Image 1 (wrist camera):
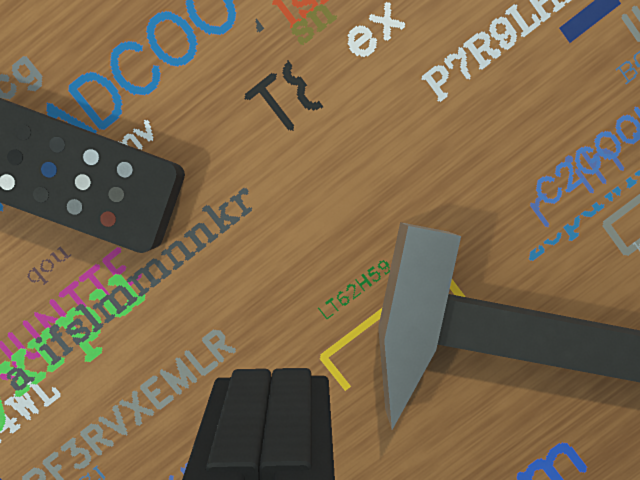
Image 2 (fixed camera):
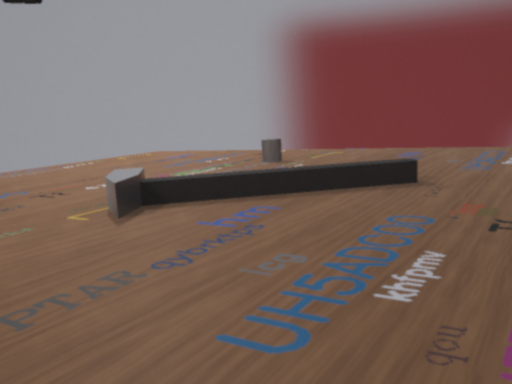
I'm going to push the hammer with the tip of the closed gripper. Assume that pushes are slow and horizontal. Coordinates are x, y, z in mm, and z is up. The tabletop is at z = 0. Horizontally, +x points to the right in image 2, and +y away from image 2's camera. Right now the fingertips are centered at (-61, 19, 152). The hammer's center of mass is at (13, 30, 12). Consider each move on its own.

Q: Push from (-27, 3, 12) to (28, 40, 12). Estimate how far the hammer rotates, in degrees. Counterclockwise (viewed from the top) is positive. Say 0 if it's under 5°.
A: 0

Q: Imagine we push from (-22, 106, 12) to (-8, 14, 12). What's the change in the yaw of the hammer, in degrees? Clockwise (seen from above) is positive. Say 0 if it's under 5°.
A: -29

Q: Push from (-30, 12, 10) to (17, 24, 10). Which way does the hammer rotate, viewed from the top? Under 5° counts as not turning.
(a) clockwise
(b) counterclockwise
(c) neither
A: b

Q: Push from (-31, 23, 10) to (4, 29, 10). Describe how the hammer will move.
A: It slides along with almost no turn.
